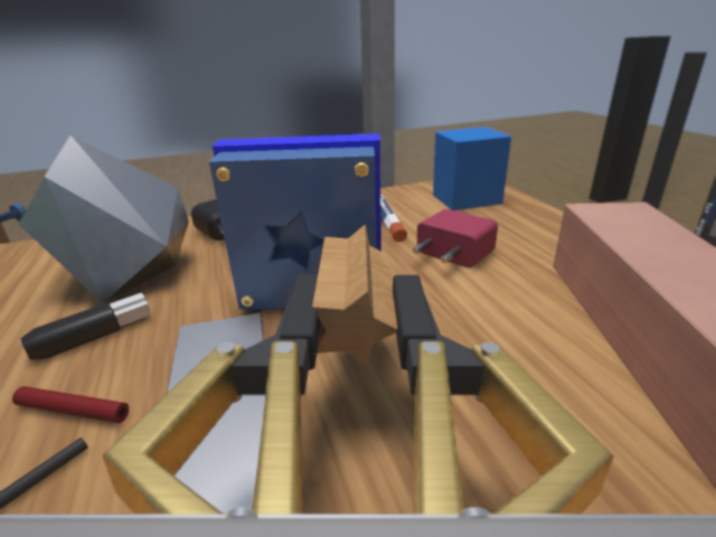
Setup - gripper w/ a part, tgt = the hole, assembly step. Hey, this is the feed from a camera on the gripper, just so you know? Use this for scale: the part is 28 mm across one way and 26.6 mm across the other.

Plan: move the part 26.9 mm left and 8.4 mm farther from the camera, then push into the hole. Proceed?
No. Tilt the part's back end 2° farther from the camera, pivoting on its tip. Roll it 2° counterclockwise, as seen from its back end. Then make that move, and slide it straight in.
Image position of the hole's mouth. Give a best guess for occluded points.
(293, 243)
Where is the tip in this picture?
(354, 255)
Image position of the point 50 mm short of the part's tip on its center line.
(352, 320)
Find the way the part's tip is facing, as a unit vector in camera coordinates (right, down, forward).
[0.00, -0.44, 0.90]
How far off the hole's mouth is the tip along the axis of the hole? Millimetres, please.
17.5 mm
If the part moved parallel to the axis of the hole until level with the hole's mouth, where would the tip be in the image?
(354, 238)
